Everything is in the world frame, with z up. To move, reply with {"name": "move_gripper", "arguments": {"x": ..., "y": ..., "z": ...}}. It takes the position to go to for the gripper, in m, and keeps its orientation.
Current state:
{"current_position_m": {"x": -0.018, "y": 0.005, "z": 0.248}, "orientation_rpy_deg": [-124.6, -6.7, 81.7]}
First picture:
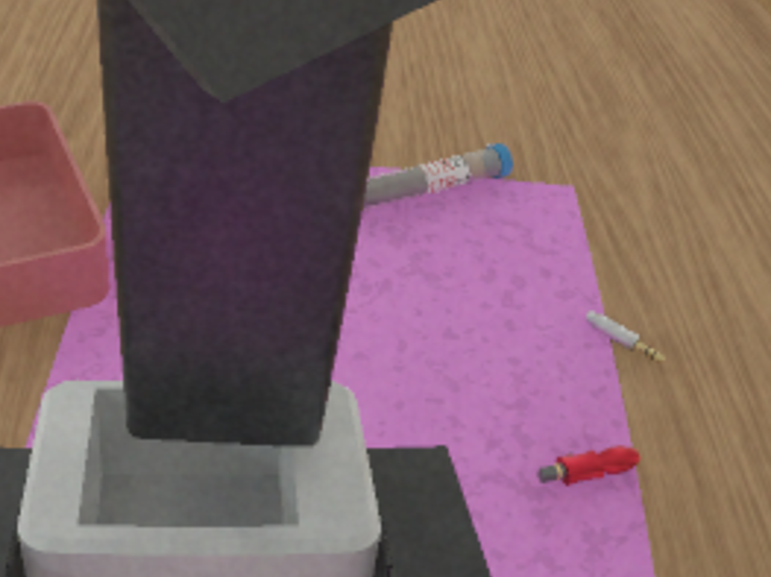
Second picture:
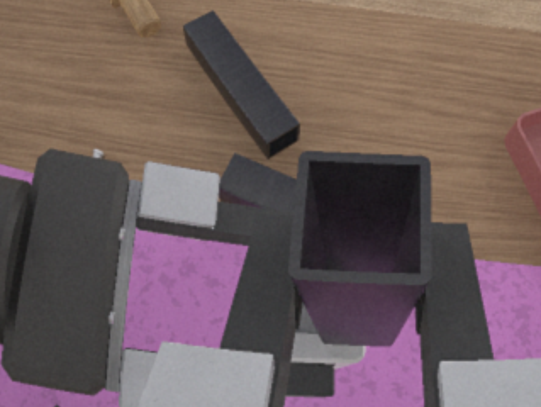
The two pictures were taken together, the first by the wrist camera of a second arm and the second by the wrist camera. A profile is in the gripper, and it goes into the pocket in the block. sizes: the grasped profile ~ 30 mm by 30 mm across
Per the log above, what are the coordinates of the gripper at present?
{"x": -0.018, "y": 0.005, "z": 0.248}
